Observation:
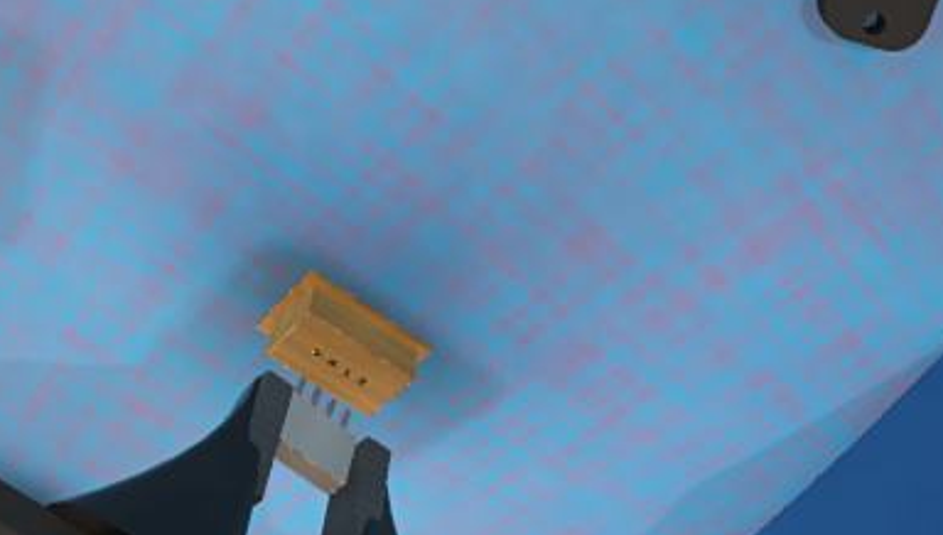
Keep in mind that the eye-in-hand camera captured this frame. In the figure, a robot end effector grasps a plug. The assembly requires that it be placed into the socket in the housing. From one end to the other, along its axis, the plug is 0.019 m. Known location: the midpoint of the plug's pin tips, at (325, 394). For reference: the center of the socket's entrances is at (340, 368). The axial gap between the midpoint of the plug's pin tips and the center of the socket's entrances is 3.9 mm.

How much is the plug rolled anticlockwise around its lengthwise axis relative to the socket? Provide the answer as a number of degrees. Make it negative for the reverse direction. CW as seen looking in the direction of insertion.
0

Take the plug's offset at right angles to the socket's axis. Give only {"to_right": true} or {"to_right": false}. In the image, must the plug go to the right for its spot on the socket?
{"to_right": true}

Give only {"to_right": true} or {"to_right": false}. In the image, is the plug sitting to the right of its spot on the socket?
{"to_right": false}

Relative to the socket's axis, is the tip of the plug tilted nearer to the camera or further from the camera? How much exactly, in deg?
Further, 5 deg

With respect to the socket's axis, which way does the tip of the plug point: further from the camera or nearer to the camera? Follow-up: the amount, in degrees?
Further, 5 deg

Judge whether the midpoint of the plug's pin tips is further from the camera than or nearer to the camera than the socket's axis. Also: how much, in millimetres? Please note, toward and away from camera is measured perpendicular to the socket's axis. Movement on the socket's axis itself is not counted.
Further, 3.5 mm

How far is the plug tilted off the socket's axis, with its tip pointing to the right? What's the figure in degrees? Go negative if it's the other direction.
7

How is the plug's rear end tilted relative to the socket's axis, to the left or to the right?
Left

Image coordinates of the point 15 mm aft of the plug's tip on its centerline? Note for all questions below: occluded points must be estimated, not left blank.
(307, 451)

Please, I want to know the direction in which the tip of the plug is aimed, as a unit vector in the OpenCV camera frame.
[0.08, -0.59, 0.80]

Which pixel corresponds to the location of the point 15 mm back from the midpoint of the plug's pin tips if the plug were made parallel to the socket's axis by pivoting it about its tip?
(316, 458)

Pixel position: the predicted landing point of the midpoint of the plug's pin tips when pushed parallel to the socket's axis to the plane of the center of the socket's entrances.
(327, 379)
